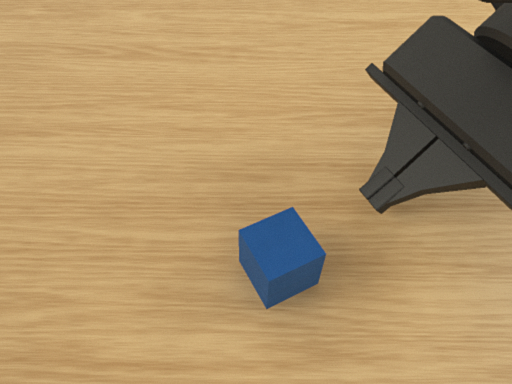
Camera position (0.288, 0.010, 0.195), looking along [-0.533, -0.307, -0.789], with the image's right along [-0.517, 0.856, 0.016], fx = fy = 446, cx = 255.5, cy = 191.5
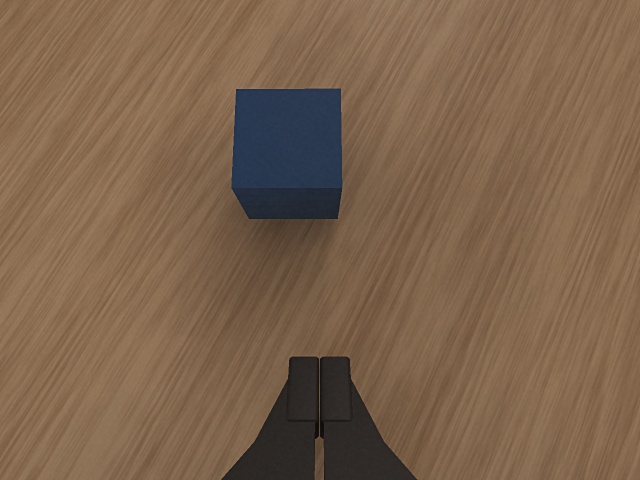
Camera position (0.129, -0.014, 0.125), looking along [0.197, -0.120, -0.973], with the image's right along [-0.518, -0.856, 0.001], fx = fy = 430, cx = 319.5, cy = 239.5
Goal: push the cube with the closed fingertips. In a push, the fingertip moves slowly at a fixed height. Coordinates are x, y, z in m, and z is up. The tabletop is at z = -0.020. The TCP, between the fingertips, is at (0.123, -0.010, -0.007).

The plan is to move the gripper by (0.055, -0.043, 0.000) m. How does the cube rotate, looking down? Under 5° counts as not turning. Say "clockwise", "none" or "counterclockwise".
counterclockwise
